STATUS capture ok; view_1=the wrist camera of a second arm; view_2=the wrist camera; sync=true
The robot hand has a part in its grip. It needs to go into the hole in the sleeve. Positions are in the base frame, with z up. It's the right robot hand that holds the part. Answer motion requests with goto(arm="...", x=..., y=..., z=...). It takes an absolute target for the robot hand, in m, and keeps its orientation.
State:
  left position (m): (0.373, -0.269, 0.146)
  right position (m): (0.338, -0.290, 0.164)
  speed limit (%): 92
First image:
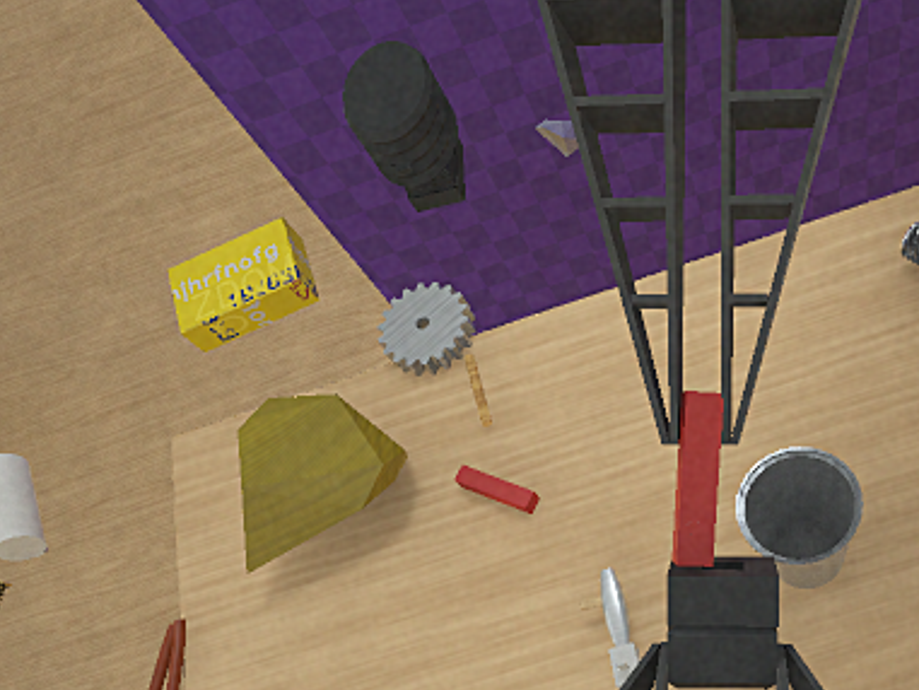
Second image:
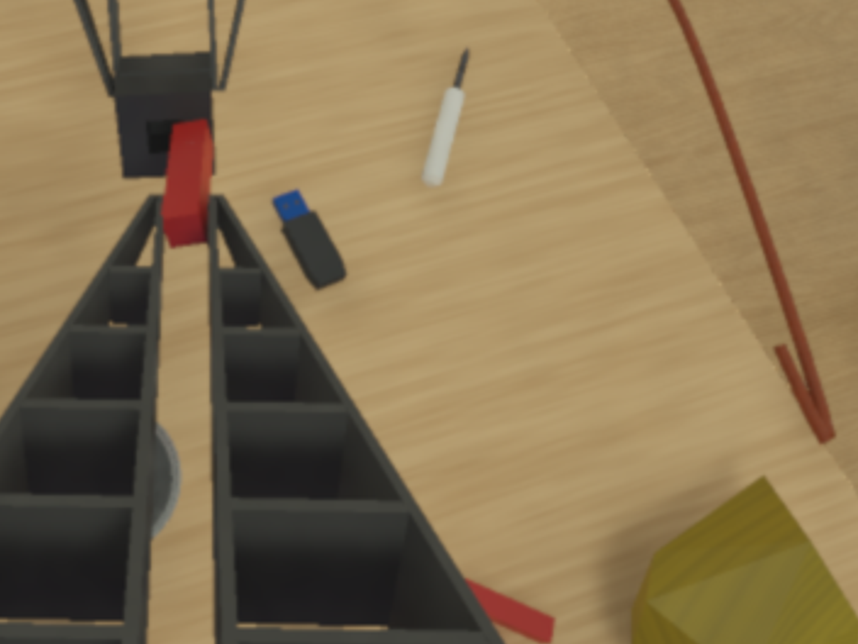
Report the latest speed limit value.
92%
